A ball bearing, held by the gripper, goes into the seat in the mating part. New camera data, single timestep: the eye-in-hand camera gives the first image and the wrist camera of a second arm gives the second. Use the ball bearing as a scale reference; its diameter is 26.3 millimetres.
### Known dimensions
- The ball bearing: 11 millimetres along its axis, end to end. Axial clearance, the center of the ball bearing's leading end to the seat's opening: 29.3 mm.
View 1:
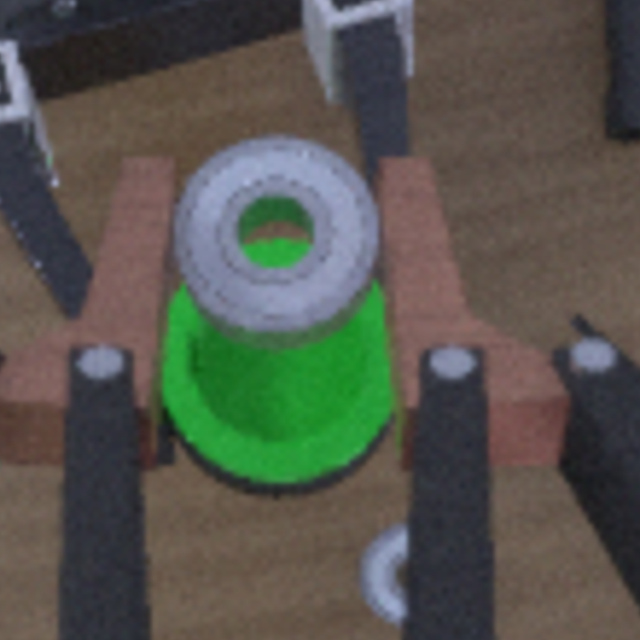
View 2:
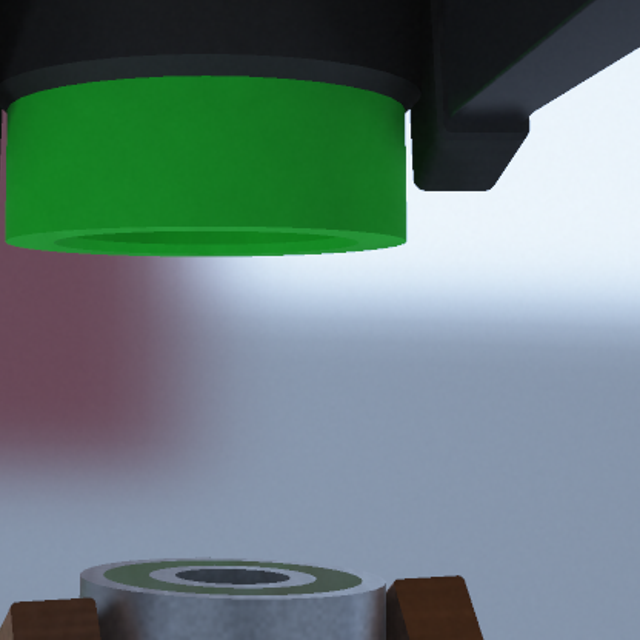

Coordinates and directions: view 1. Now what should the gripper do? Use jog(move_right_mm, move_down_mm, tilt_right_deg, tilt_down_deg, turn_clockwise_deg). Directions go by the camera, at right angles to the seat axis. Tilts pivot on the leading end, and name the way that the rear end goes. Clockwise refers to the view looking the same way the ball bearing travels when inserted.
jog(0.3, 8.4, 2, 2, 0)
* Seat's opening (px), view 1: (280, 355)
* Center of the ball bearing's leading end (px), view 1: (278, 256)
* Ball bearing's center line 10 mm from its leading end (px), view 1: (275, 234)
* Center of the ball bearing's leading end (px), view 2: (232, 576)
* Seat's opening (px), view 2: (206, 243)
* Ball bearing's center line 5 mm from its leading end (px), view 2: (231, 636)
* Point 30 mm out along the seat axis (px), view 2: (206, 567)
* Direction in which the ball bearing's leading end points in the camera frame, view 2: [0.02, -0.99, 0.13]
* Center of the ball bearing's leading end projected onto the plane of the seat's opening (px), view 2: (232, 236)
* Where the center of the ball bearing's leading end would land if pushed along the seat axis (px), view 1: (277, 303)
